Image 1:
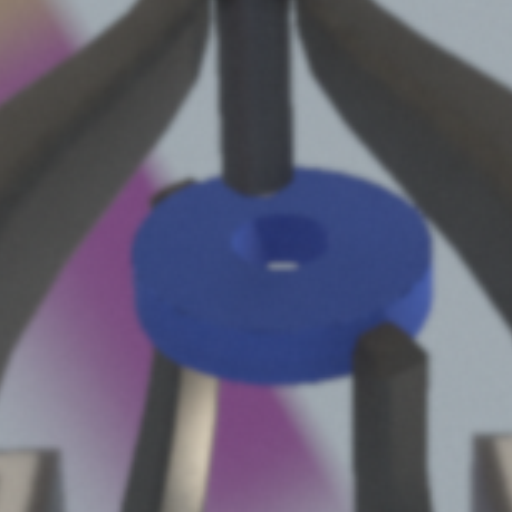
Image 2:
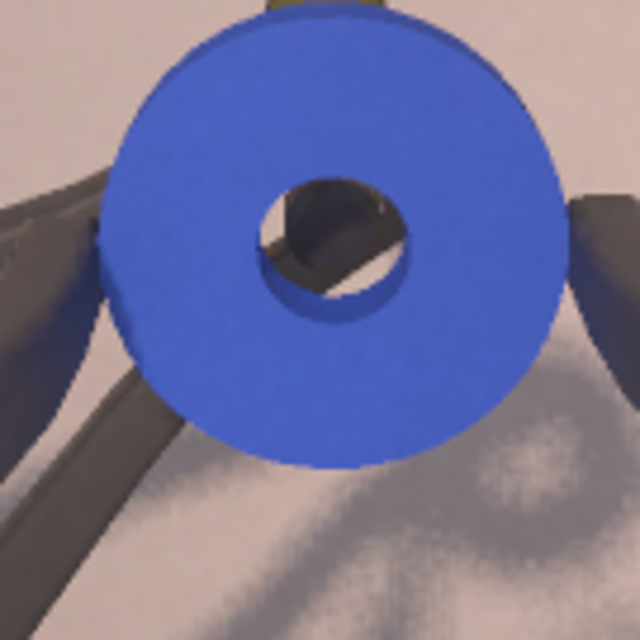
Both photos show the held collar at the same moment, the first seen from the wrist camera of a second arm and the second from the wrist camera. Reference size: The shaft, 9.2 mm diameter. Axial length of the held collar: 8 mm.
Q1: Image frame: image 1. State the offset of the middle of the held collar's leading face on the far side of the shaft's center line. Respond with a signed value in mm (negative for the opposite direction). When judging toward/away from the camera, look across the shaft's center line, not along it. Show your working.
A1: Image 1: leading end at (281, 239), shaft at (258, 183)
Image 2: leading end at (333, 225), shaft at (334, 231)
Let g be the gap along the axis, d the offset away from image 1's camera, and s the offset to the right in image 1
s ≈ 2.7 mm
In image 1 it looks 7.2 mm out along the axis: 0.87 g - 0.5 d = 7.2
In image 2 it looks -0.1 mm across the axis (right is positive): 0.82 d - 0.57 s = -0.1
Solving: g = 9.3 mm, d = 1.8 mm
=> 1.8

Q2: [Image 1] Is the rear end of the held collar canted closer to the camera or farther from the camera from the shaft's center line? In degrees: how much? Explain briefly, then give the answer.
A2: Leading end at (281, 239)
10 mm back along its center line: (283, 305)
If it were straight, that would be at (283, 305)
The difference has a component of 0.1 px farther from the camera
At about 4.5 px/mm, that's 0.1 / 4.5 = 0.0 mm
Its rear end leans asin(0.0 / 10) = 0° that way
=> 0°
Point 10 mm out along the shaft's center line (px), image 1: (260, 252)
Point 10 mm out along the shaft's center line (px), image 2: (335, 264)
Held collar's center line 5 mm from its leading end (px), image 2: (333, 241)
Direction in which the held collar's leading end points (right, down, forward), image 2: [-0.01, -0.30, 0.95]
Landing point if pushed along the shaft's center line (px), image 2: (332, 196)
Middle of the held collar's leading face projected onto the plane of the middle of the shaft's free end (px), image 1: (280, 176)

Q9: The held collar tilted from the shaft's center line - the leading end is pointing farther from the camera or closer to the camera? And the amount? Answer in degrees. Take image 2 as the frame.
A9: 0°
